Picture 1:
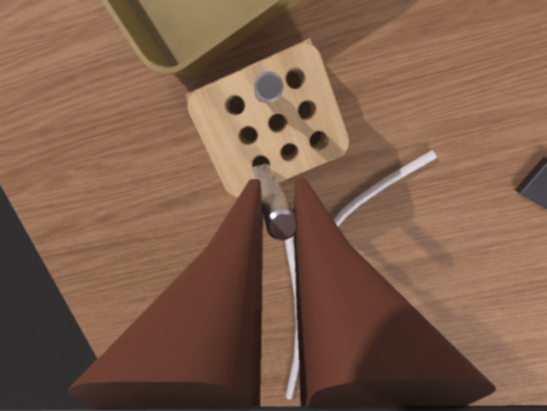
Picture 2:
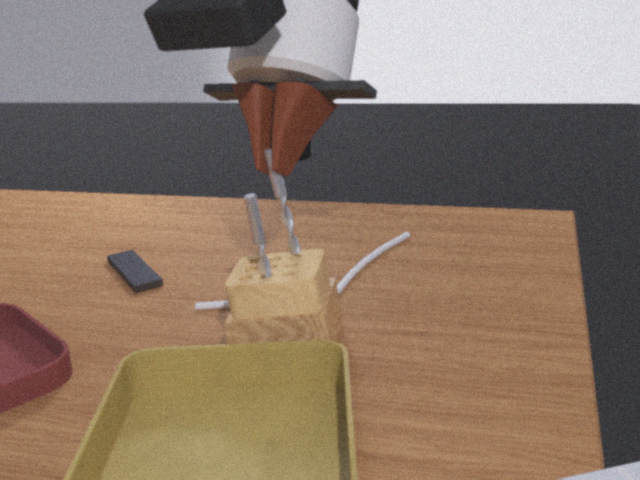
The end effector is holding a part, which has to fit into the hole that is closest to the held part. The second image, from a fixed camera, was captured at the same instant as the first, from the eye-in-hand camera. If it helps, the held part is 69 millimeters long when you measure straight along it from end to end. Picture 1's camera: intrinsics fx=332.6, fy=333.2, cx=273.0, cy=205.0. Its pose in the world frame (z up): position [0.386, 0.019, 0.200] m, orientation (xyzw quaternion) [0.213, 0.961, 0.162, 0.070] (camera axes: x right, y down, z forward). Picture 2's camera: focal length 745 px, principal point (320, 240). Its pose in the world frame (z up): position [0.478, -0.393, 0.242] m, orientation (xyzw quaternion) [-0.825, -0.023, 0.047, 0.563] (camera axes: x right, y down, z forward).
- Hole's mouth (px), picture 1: (261, 164)
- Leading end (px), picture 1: (261, 169)
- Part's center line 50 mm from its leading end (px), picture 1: (274, 202)
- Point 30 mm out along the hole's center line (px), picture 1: (261, 180)
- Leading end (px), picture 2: (295, 252)
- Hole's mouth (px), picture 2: (295, 256)
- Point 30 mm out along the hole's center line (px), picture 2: (286, 212)
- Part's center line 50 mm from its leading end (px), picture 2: (276, 178)
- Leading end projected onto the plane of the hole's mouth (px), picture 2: (296, 255)
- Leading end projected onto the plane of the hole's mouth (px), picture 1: (261, 168)
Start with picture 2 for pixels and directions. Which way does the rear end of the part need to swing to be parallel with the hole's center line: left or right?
Right
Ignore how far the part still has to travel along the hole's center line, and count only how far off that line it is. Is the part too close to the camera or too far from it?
Too far
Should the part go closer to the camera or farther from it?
Closer
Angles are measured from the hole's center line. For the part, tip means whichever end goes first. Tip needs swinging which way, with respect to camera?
Away from the camera.
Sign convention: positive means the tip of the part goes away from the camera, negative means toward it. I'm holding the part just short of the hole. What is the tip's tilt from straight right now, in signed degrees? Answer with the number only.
-2
